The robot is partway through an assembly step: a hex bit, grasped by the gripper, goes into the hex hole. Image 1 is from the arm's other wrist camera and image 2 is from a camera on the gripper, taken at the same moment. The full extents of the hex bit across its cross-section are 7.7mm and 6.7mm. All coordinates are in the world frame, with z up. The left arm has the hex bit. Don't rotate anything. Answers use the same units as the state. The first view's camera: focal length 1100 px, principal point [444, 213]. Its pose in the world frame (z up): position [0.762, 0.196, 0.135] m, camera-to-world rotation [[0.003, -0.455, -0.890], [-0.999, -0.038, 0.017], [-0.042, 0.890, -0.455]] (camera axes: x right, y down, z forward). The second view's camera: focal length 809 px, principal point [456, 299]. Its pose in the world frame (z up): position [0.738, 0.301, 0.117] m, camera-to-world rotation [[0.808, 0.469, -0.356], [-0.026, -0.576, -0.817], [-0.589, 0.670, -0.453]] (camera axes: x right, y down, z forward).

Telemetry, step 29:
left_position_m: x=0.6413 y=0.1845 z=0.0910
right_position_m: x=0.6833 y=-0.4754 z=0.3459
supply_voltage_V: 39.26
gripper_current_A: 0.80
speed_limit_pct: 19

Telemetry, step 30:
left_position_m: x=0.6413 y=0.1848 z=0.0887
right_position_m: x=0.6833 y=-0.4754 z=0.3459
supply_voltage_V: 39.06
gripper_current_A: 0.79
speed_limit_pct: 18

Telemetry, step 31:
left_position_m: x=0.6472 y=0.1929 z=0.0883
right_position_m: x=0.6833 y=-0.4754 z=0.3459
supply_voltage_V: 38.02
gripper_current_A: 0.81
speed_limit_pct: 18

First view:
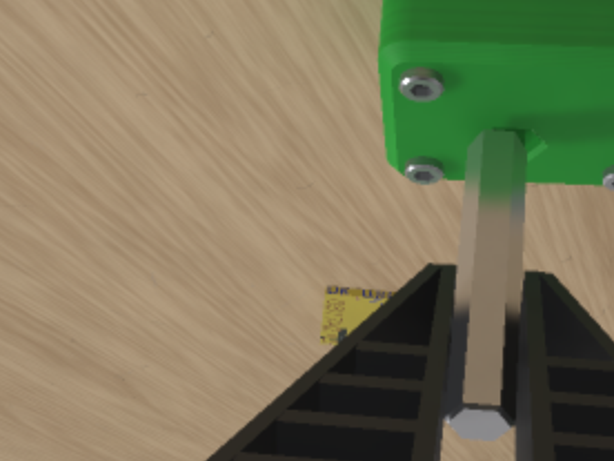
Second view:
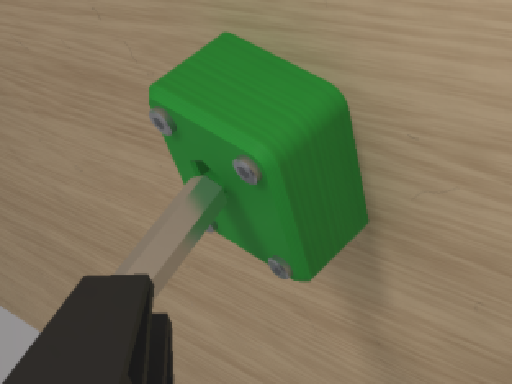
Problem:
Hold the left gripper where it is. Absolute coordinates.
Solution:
x=0.6472 y=0.1929 z=0.0883
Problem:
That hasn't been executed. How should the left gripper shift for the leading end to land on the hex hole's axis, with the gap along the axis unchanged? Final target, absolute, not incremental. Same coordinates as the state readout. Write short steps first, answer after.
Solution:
Now at x=0.6472 y=0.1929 z=0.0883
Move by x=-0.0038 y=-0.0019 z=0.0000
x: 0.6472 - 0.0038 = 0.6434
y: 0.1929 - 0.0019 = 0.1910
z: 0.0883 + 0.0000 = 0.0883
Final answer: x=0.6434 y=0.1910 z=0.0883
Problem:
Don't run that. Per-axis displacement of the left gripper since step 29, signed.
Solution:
x=0.0059 y=0.0084 z=-0.0027
